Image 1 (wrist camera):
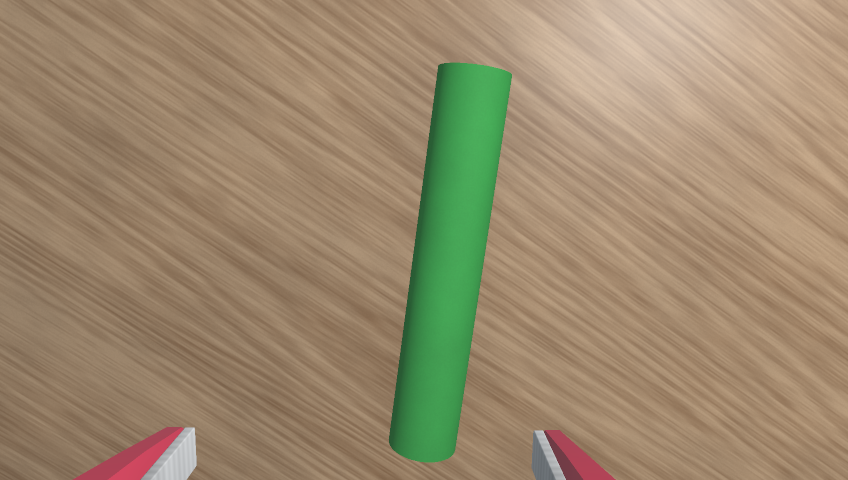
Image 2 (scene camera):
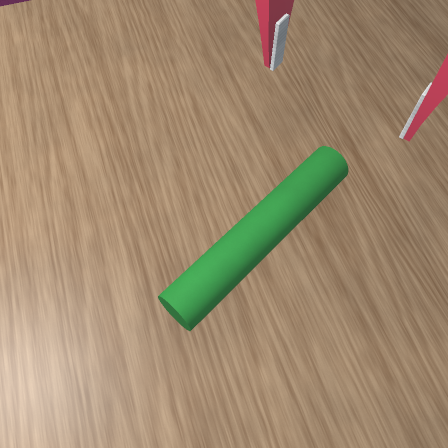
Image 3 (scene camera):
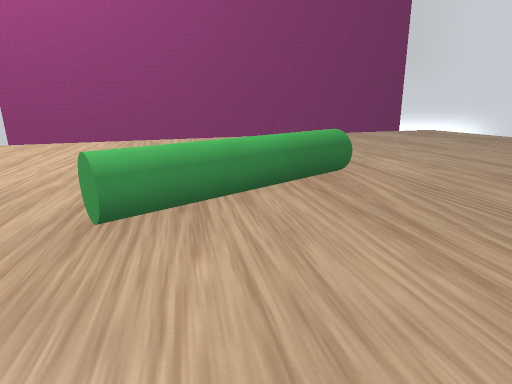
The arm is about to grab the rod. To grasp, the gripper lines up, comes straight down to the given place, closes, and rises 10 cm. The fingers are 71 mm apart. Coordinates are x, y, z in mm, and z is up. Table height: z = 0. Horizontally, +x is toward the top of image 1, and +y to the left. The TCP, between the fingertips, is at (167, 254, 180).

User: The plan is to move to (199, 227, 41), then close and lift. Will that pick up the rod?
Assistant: No.

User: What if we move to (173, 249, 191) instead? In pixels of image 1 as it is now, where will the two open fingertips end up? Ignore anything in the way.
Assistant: (198, 440) and (570, 443)

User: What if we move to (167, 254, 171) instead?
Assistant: (213, 423) and (523, 426)

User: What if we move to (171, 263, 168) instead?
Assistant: (177, 402) and (482, 405)

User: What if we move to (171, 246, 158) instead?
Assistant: (262, 381) and (544, 384)

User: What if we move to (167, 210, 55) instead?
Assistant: (412, 296) and (572, 298)

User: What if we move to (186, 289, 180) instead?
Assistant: (20, 359) and (367, 363)
